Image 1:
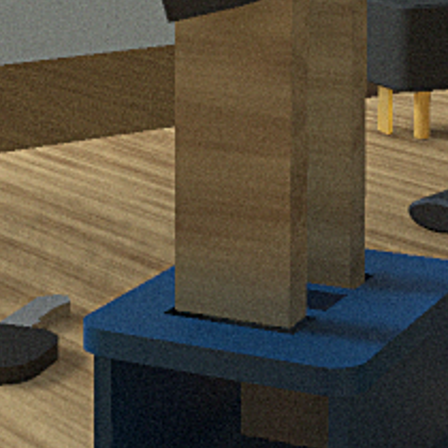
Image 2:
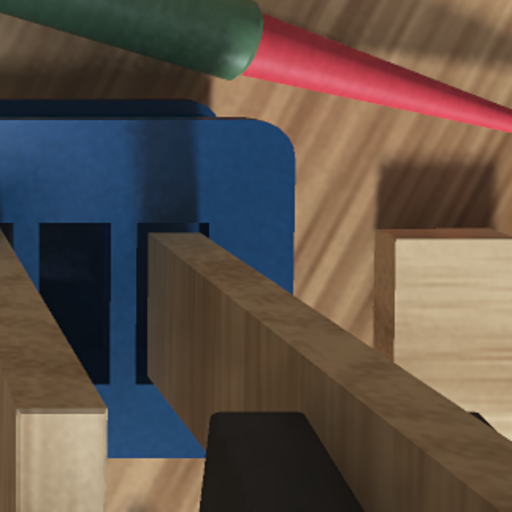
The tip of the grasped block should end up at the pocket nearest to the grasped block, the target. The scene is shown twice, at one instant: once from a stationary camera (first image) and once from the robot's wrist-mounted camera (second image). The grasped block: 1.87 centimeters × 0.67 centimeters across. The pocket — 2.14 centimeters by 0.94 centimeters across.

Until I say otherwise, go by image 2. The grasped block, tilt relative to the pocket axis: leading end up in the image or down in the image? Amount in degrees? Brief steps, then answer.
Leading end at (172, 303)
50 mm back along its center line: (353, 476)
If it were straight, that would be at (352, 478)
The difference has a component of 2.2 px up in the image
At about 11.98 px/mm, that's 2.2 / 11.98 = 0.2 mm
Its tail end leans asin(0.2 / 50) = 0° that way
Final answer: 0°
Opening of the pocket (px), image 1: (239, 315)
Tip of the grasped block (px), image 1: (240, 314)
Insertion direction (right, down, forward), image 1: [0.01, 0.99, 0.11]
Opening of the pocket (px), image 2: (172, 304)
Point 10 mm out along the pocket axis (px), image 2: (196, 327)
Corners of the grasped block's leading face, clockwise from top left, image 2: (147, 232), (199, 232), (197, 374), (146, 374)
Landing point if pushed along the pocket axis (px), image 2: (172, 303)
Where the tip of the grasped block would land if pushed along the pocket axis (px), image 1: (240, 315)
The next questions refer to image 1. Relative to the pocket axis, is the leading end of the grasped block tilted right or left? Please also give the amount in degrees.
0°
